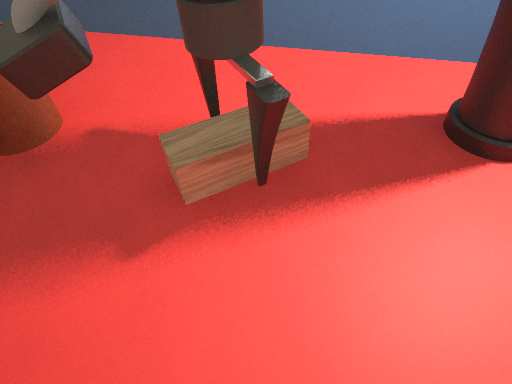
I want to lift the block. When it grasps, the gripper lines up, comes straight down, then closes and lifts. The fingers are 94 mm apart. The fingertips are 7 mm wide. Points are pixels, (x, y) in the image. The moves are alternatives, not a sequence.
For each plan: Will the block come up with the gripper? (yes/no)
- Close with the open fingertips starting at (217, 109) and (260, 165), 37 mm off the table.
yes
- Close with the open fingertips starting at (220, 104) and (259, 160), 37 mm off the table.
yes
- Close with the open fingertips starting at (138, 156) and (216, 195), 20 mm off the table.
no
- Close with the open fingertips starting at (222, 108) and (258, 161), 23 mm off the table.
yes
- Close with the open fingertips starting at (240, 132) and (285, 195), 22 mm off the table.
no
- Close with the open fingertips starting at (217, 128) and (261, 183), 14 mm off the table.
yes
